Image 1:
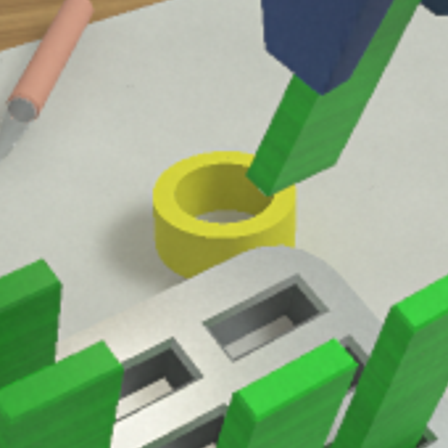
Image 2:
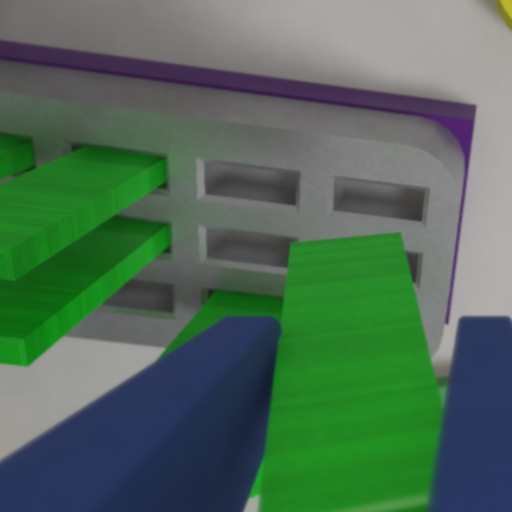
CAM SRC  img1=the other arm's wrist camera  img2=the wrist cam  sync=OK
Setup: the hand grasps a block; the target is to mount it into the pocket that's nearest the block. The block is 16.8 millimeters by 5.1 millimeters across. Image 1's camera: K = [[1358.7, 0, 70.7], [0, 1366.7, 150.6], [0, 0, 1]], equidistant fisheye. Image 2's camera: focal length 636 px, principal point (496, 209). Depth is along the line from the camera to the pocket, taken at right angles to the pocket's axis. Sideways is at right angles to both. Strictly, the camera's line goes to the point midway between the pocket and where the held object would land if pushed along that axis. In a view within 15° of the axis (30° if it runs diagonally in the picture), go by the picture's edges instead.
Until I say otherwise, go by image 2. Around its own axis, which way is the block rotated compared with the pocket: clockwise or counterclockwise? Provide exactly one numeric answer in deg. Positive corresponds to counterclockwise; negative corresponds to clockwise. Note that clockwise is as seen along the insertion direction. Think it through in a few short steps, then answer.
Across its leading end, its midline runs from (296, 255) to (398, 245)
Matched to the pocket, that would run from (295, 249) to (398, 251)
So it's rolled about 8° counterclockwise
Answer: +8

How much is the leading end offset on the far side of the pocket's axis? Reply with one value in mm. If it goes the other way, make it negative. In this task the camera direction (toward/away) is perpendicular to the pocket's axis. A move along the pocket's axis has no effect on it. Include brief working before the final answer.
Image 2: leading end at (348, 250), pocket at (377, 202)
Image 1: leading end at (290, 172), pocket at (266, 316)
Let g be the gap along the axis, d the offset away from image 2's camera, and s the offset to the right in image 2
s ≈ -0.8 mm
In image 2 it looks 8.9 mm out along the axis: 0.39 g + 0.92 d + 0.01 s = 8.9
In image 1 it looks 22.1 mm out along the axis: 0.6 g - 0.7 d + 0.4 s = 22.1
Solving: g = 32.6 mm, d = -4.1 mm
Answer: -4.1
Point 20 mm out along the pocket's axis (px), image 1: (287, 244)
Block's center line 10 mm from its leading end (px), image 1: (314, 124)
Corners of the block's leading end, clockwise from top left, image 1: (248, 179), (312, 149), (330, 166), (266, 196)
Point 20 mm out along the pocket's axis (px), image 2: (358, 241)
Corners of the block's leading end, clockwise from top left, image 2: (294, 243), (397, 233), (399, 256), (297, 267)
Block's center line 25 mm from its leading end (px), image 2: (353, 339)
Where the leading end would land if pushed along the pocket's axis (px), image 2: (382, 183)
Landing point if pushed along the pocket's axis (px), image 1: (255, 297)

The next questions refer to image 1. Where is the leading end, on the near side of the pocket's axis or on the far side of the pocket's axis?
Far side
